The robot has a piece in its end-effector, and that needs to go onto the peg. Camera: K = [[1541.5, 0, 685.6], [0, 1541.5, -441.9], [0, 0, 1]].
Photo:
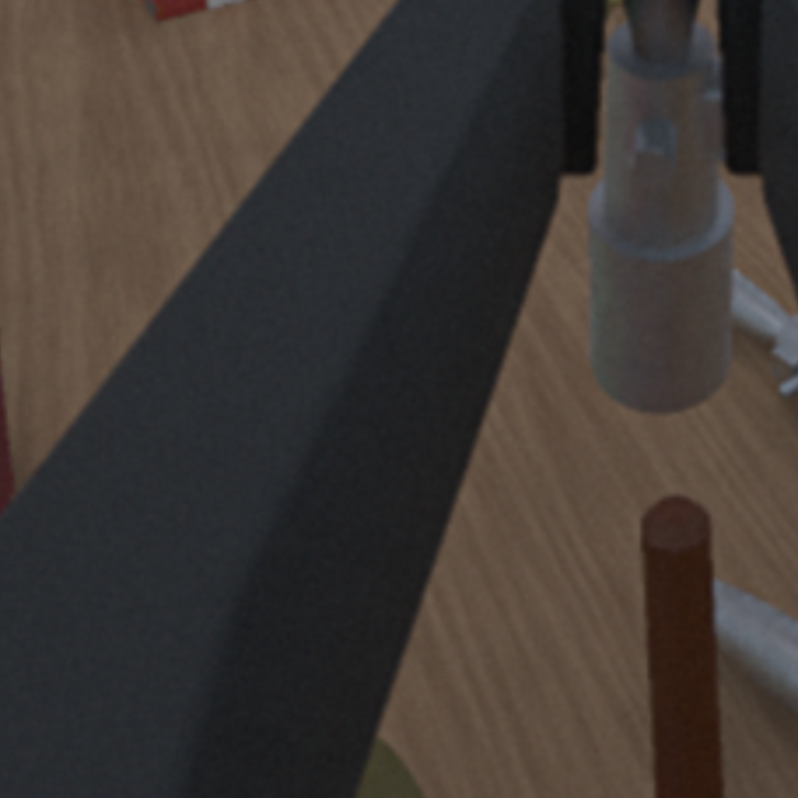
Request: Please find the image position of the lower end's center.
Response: [660, 358]
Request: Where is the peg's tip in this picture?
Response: [674, 508]
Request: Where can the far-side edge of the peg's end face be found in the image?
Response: [674, 494]
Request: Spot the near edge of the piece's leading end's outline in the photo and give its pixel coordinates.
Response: [663, 417]
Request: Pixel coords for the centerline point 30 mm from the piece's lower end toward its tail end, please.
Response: [661, 46]
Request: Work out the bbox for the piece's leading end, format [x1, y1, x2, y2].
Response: [590, 305, 730, 417]
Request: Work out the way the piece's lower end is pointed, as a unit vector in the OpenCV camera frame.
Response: [-0.01, 0.95, 0.31]
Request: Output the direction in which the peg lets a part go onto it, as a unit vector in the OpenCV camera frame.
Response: [0.05, 0.99, 0.13]
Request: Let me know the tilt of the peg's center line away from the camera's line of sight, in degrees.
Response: 51.2°
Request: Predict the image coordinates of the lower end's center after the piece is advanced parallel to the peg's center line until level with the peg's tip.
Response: [669, 521]
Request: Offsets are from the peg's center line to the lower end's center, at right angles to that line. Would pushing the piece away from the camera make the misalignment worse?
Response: No
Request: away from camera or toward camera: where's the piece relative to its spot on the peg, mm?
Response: toward camera, 1.4 mm
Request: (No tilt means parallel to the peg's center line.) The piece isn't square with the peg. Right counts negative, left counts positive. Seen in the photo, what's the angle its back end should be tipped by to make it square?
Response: 2.5°
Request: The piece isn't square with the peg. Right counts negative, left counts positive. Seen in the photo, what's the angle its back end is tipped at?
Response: -2.5°
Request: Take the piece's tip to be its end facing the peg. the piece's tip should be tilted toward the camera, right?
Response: yes
